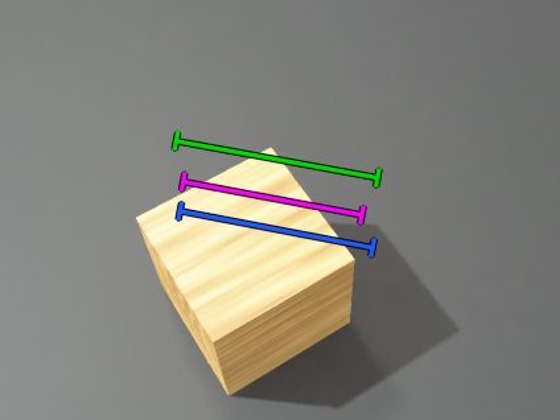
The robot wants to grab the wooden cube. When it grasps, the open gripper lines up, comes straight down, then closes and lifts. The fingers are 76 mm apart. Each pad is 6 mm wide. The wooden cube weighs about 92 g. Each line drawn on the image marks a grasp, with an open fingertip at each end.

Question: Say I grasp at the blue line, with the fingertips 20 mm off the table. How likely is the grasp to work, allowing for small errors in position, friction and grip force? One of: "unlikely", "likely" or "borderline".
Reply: unlikely
